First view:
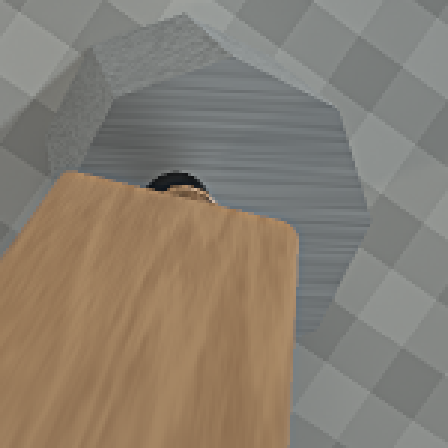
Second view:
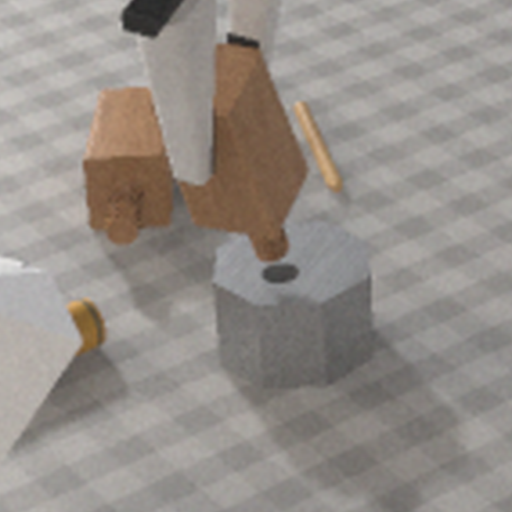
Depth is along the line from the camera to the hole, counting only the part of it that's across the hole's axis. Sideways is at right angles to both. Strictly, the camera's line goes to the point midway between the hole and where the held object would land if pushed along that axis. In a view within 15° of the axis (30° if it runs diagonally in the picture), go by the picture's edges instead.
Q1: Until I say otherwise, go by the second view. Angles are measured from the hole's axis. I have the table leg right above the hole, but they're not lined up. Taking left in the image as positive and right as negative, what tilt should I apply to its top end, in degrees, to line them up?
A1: -12°

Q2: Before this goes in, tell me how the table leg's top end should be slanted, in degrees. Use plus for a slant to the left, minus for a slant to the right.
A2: -12°

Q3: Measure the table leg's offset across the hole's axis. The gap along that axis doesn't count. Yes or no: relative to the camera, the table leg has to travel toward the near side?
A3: Yes

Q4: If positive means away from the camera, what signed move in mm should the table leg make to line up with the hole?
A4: -1 mm

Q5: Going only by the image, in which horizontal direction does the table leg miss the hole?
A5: Leftward

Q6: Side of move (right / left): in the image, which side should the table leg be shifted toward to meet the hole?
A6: Right

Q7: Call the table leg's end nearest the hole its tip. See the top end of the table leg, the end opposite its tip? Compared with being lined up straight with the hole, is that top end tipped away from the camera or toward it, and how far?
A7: Toward the camera, 19 degrees.
